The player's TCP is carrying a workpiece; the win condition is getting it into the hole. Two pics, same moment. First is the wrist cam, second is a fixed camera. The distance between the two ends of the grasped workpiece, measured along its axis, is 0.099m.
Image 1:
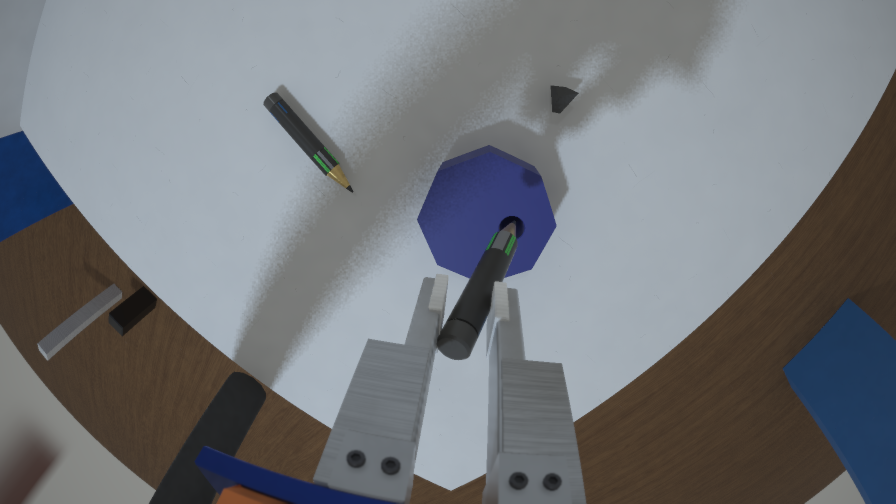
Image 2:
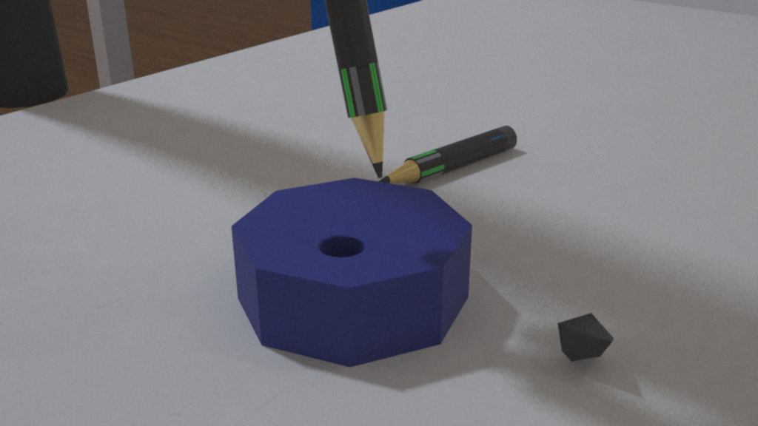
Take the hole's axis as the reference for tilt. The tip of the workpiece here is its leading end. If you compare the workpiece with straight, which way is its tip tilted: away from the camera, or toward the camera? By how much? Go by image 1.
Toward the camera, 6 degrees
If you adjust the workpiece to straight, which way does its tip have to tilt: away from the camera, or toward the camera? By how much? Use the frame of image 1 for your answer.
Away from the camera, 6 degrees
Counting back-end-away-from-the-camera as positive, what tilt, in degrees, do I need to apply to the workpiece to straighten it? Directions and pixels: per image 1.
-6 degrees
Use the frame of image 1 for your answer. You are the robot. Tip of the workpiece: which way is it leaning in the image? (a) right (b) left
a
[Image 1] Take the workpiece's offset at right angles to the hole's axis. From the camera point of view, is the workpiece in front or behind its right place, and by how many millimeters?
In front, 13.9 mm
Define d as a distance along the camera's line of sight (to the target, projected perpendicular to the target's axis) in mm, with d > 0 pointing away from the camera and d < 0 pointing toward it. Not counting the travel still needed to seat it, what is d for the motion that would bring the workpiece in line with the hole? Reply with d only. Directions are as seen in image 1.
13.9
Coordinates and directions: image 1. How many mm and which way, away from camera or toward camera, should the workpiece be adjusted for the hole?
13.9 mm away from the camera.
